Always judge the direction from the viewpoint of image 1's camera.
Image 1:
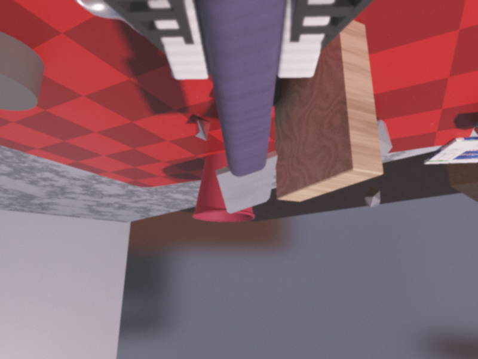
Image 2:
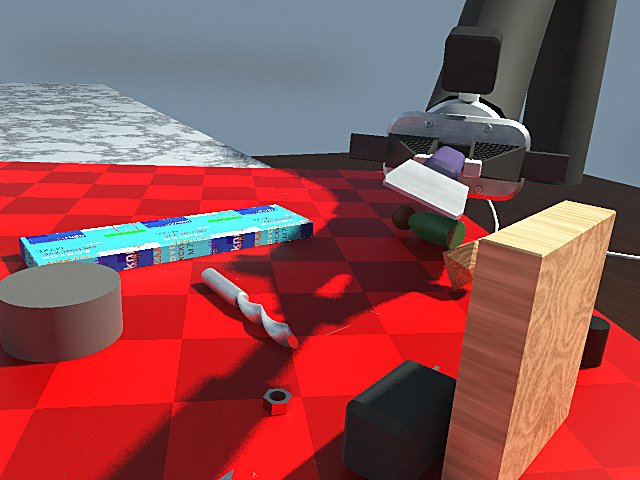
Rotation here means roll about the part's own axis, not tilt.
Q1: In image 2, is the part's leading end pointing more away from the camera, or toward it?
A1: toward

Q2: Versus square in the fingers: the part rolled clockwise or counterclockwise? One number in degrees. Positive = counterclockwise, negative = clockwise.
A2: 19
